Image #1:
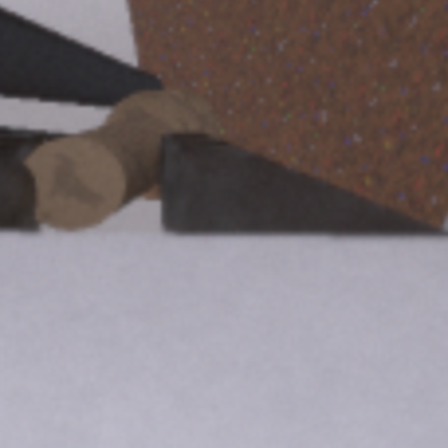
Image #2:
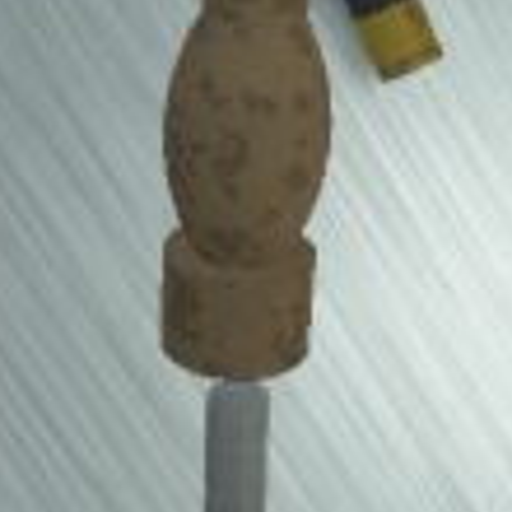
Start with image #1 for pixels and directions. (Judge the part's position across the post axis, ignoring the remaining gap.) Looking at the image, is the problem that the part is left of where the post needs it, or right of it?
It's left of it.
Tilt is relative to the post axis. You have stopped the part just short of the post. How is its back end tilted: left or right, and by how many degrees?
Left, 11°
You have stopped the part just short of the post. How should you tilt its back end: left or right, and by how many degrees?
Right, 11°
